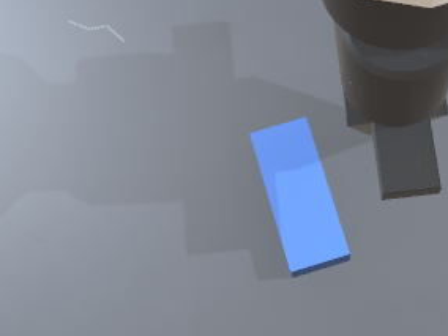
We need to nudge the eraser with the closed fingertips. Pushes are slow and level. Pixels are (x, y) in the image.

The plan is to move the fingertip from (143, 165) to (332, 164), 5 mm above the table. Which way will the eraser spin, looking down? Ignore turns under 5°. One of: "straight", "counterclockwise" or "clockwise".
clockwise
